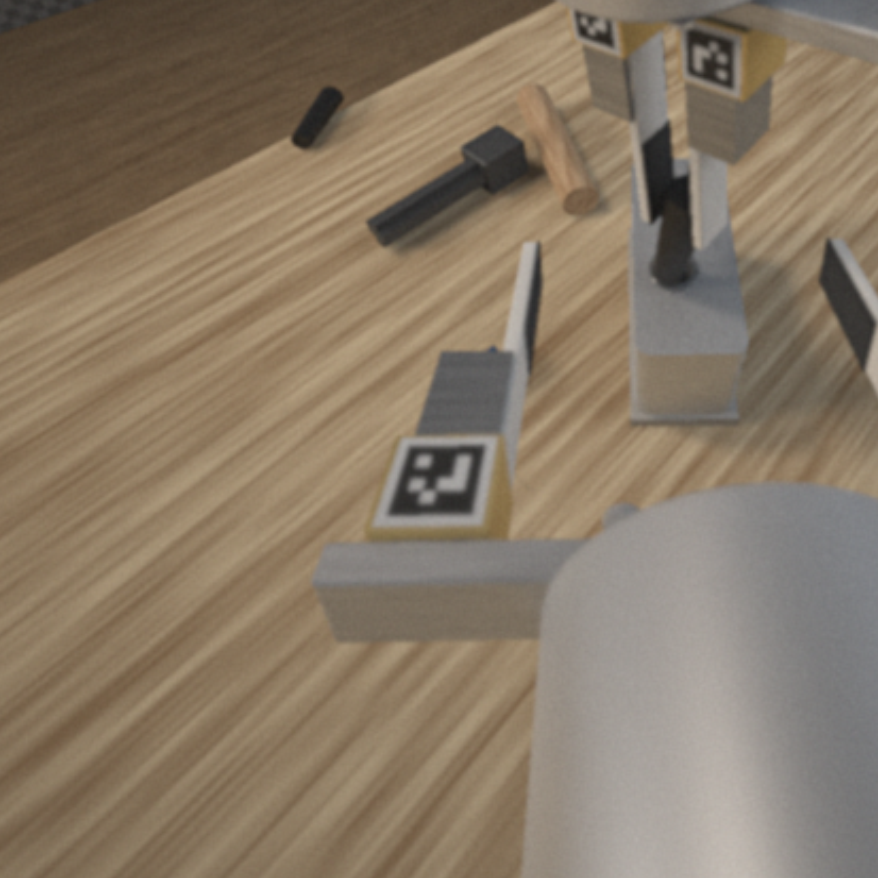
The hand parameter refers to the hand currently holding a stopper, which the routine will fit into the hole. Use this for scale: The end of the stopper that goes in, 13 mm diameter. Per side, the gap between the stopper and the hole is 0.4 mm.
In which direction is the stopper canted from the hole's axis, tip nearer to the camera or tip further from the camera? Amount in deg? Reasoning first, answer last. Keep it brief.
Tip at [668, 272]
30 mm back along its center line: [681, 223]
If it were straight, that would be at [671, 218]
The difference has a component of 4.7 px nearer to the camera
At about 2.47 px/mm, that's 4.7 / 2.47 = 1.9 mm
Its tail end leans asin(1.9 / 30) = 4° that way, so its tip points further from the camera
Answer: further, 4°
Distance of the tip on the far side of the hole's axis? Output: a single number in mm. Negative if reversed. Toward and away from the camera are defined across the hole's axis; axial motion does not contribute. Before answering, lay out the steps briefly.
Tip at [668, 272], hole at [673, 268]
Gap along the axis ≈ 1.2 mm
Pushed straight in, it lands at [668, 274]
Its miss has a component of 7.2 px nearer to the camera
Scale that way ≈ 2.34 px/mm
Offset = 7.2 / 2.34 = 3.1 mm
Answer: -3.1
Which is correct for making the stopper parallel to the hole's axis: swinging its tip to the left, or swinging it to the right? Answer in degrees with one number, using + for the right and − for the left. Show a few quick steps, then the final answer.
Tip at [668, 272]
30 mm back along its center line: [681, 223]
If it were straight, that would be at [671, 218]
The difference has a component of 10.5 px to the right
At about 3.22 px/mm, that's 10.5 / 3.22 = 3.3 mm
Its tail end leans asin(3.3 / 30) = 6° that way, so its tip points to the left
Answer: 6
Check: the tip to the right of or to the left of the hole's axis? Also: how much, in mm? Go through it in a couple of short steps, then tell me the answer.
Tip at [668, 272], hole at [673, 268]
Gap along the axis ≈ 1.2 mm
Pushed straight in, it lands at [668, 274]
Its miss has a component of 5.1 px to the left
Scale that way ≈ 2.85 px/mm
Offset = 5.1 / 2.85 = 1.8 mm
Answer: left, 1.8 mm
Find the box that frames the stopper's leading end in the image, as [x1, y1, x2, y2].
[652, 259, 684, 286]
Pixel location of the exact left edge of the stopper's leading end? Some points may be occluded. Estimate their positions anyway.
[652, 270]
